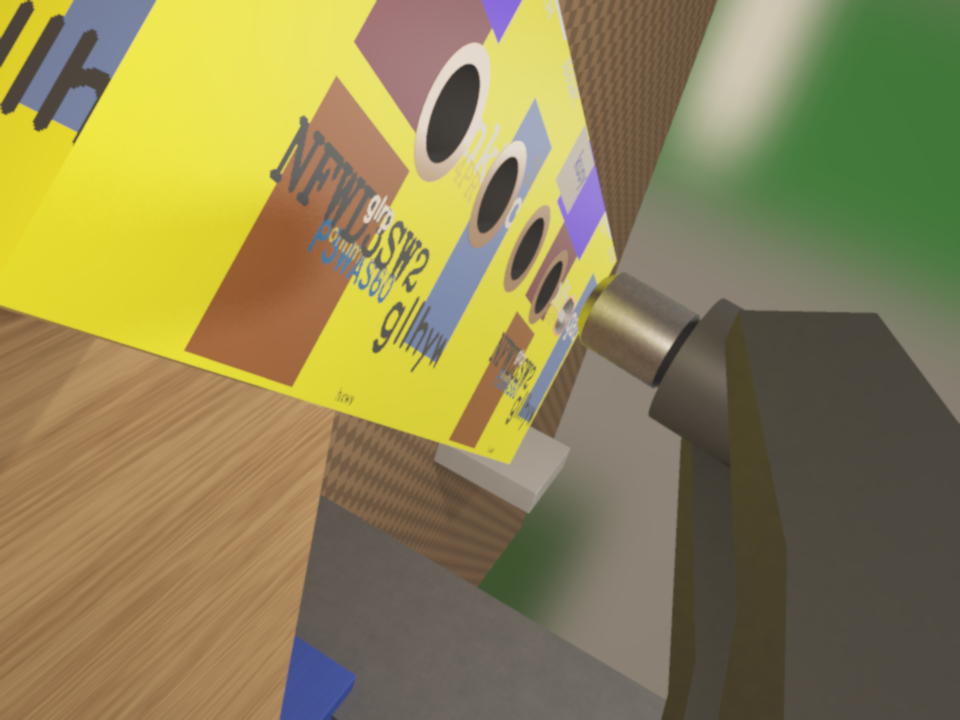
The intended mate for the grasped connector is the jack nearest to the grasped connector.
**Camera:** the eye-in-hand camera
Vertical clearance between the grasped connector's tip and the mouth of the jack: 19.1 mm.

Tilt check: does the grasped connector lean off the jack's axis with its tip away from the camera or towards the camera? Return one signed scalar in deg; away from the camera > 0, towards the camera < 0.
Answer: 5
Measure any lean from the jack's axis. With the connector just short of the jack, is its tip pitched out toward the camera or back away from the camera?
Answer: Back away from the camera
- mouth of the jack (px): [497, 195]
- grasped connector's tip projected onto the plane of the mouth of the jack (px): [468, 243]
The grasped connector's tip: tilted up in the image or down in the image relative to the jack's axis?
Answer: up
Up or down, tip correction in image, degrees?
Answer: Down 5°
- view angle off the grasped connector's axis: 75 degrees
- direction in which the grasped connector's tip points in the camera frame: [-0.79, -0.52, 0.34]
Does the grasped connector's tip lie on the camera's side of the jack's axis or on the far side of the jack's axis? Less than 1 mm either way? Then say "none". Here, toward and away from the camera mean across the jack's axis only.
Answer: camera's side
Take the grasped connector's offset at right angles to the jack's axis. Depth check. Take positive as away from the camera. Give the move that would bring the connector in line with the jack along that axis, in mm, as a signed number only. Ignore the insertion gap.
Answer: +2.9
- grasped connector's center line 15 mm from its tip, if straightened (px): [700, 352]
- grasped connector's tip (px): [593, 302]
